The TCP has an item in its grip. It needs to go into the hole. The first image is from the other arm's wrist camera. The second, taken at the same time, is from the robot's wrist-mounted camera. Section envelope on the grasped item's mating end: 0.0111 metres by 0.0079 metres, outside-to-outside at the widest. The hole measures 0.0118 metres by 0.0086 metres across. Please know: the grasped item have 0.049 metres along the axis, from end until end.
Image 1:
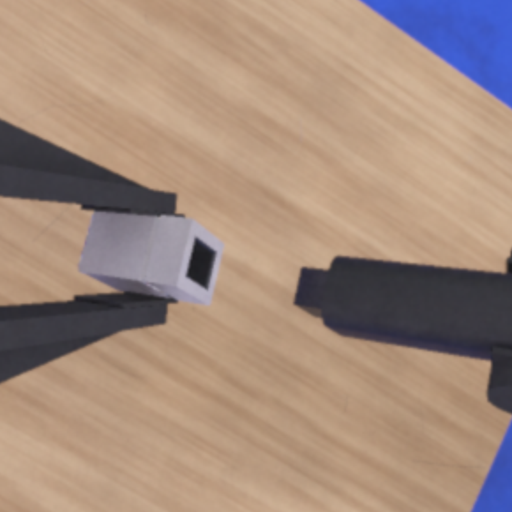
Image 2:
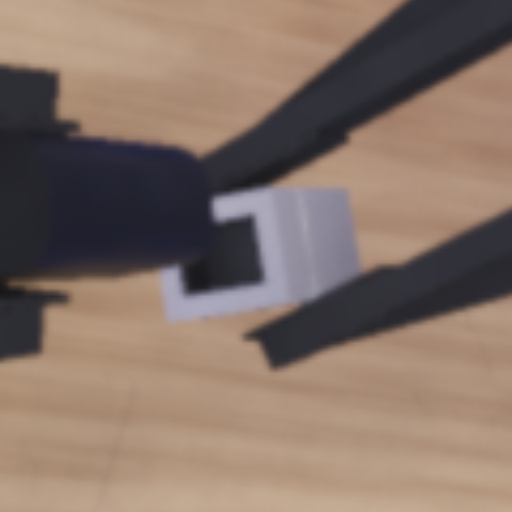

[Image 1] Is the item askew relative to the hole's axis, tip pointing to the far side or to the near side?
Far side
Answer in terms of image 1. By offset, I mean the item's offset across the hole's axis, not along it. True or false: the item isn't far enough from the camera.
True
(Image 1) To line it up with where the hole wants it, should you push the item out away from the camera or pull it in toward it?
Push out
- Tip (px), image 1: [306, 292]
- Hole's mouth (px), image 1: [201, 263]
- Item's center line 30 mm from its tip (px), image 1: [459, 313]
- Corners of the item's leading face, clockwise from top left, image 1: [300, 267], [319, 281], [312, 315], [292, 304]
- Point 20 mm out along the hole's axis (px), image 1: [282, 274]
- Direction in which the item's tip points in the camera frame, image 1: [-0.83, -0.10, 0.54]
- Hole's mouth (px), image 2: [218, 256]
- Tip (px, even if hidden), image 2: [166, 213]
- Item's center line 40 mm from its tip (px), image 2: [10, 209]
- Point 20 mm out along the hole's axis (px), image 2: [148, 261]
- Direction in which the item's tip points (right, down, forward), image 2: [0.45, 0.03, 0.89]
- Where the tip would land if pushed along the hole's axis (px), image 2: [268, 210]
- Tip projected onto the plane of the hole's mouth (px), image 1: [181, 273]
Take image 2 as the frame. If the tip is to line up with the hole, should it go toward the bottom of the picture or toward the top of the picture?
Down
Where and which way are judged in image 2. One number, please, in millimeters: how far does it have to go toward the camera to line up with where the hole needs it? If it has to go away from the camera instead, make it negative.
-8.0 mm
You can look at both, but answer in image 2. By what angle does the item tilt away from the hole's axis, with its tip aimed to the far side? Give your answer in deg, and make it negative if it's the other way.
5
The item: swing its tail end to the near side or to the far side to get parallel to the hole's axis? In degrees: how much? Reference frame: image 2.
Far side, 5°
